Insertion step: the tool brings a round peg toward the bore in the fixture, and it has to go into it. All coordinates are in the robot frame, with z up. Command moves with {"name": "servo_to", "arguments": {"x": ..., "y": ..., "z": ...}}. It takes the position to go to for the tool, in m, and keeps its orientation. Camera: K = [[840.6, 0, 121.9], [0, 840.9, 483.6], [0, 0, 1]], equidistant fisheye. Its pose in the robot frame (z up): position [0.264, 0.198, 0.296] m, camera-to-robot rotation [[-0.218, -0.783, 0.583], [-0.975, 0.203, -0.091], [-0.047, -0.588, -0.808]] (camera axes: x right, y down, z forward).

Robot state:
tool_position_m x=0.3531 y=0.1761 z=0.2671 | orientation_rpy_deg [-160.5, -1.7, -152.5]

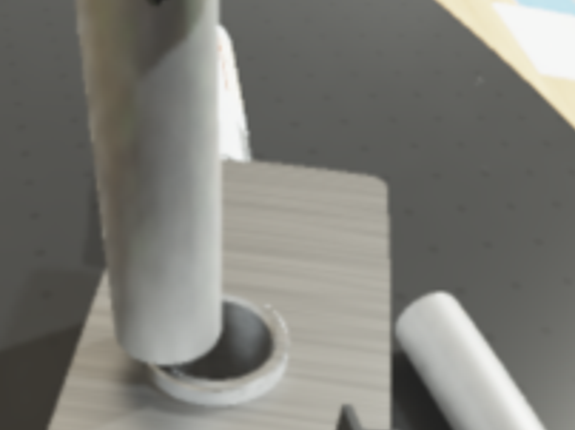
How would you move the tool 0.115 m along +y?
{"name": "servo_to", "arguments": {"x": 0.3531, "y": 0.2911, "z": 0.2671}}
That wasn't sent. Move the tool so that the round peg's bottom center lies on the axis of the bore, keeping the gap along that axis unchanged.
{"name": "servo_to", "arguments": {"x": 0.3521, "y": 0.1691, "z": 0.2671}}
